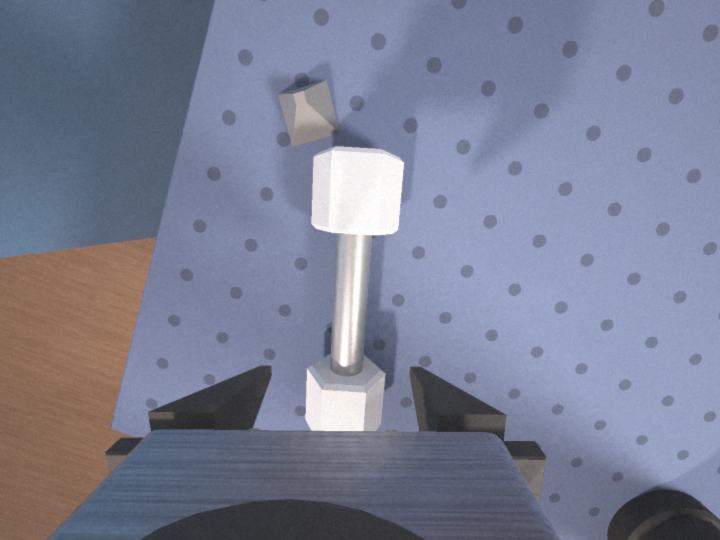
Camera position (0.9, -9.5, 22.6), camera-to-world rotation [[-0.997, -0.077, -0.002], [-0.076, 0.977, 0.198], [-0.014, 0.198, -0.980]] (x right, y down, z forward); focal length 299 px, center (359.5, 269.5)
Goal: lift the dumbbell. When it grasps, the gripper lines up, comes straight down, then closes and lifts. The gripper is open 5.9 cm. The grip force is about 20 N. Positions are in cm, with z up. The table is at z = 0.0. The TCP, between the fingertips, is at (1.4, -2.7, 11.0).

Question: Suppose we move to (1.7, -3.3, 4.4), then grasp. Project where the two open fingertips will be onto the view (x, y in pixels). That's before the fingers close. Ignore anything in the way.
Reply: (297, 307) and (389, 307)

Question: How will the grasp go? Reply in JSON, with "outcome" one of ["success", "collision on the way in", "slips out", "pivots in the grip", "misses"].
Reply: {"outcome": "misses"}

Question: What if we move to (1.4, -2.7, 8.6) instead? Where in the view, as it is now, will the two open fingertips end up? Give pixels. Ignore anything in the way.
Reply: (286, 345) and (402, 345)

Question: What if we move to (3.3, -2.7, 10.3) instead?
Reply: (233, 358) and (364, 359)

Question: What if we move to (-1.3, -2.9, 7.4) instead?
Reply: (341, 335) and (450, 335)

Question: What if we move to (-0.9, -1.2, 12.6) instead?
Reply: (317, 433) and (471, 434)

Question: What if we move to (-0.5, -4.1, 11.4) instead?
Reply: (315, 348) and (461, 349)

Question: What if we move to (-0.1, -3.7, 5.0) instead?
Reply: (325, 307) and (421, 307)
